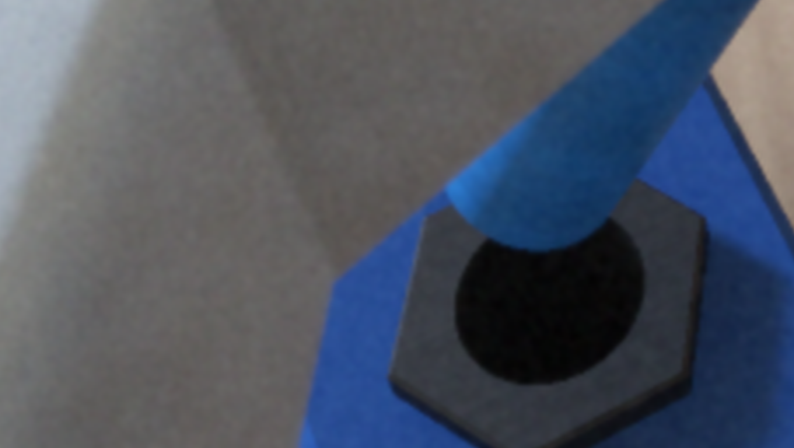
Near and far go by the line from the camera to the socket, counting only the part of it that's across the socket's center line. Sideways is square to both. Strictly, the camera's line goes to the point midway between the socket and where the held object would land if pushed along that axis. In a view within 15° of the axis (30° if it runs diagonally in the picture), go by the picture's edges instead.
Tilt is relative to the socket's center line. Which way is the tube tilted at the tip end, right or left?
Left
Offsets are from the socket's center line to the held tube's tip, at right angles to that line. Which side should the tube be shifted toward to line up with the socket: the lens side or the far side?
the lens side
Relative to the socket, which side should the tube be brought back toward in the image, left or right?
Left
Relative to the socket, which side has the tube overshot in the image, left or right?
Right
